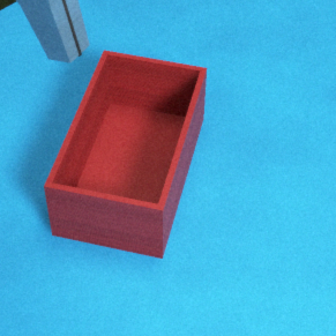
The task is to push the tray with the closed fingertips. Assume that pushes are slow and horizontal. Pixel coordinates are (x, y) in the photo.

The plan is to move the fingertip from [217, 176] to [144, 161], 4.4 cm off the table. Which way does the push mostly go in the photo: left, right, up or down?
left

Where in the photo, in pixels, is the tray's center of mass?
[131, 154]

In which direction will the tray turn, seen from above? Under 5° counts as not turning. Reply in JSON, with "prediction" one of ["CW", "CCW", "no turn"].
{"prediction": "CW"}
